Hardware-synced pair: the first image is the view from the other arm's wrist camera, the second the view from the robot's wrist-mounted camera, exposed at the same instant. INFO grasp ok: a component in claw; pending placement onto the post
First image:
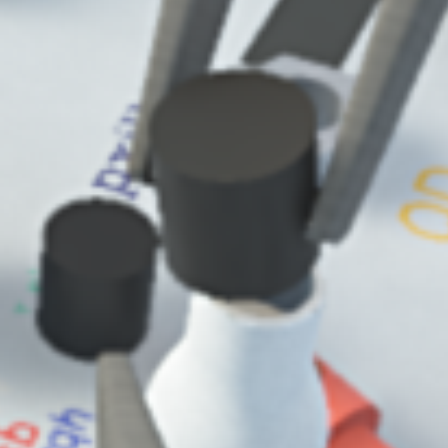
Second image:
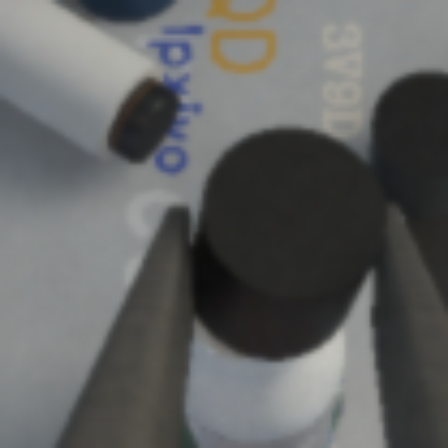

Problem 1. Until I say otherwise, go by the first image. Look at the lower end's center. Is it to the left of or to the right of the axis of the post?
left
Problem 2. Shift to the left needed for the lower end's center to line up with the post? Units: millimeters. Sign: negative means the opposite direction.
-3
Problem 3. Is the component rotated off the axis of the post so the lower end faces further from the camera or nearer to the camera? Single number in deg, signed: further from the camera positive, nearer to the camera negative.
3
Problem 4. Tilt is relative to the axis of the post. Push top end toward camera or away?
away
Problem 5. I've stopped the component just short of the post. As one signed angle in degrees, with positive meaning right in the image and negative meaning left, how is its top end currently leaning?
-10°
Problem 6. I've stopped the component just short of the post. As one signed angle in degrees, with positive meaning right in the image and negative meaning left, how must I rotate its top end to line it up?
10°
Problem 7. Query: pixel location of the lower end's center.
(242, 246)
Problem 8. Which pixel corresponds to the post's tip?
(262, 278)
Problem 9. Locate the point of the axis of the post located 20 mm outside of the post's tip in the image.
(283, 164)
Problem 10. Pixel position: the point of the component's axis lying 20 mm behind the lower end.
(232, 130)
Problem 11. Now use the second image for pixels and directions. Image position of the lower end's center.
(270, 281)
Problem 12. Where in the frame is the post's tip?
(245, 293)
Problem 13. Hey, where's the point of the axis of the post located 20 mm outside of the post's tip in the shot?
(236, 244)
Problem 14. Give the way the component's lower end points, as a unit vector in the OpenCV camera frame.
[-0.13, 0.44, 0.89]
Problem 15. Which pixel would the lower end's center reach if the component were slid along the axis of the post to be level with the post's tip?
(271, 292)
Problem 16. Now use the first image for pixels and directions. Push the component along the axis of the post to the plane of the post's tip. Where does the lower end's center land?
(237, 271)
